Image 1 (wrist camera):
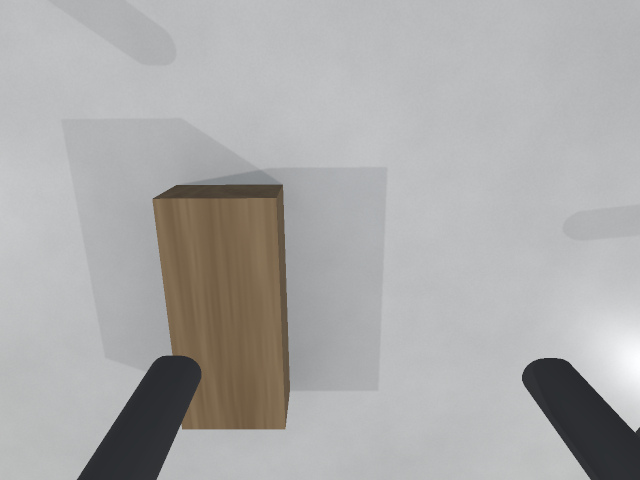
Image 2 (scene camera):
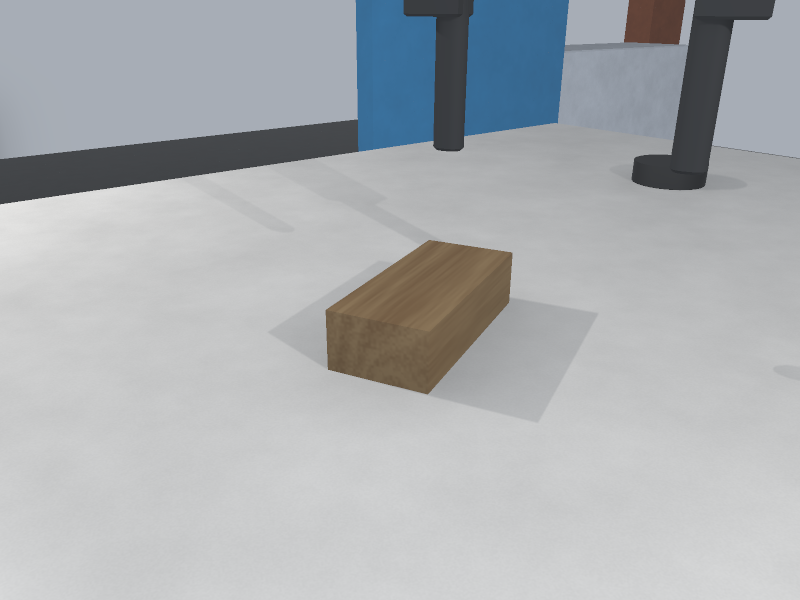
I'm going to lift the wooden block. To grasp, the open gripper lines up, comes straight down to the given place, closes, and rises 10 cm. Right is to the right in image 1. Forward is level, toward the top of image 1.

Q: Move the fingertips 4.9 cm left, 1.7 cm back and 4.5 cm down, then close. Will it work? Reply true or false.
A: false

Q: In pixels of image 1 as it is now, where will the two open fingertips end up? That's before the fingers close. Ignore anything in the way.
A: (106, 335) and (326, 337)

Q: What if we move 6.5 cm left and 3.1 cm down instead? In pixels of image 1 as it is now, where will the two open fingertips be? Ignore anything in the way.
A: (28, 312) and (276, 314)

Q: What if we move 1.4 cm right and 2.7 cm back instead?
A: (260, 454) and (555, 456)

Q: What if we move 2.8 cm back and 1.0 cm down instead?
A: (219, 430) and (492, 432)
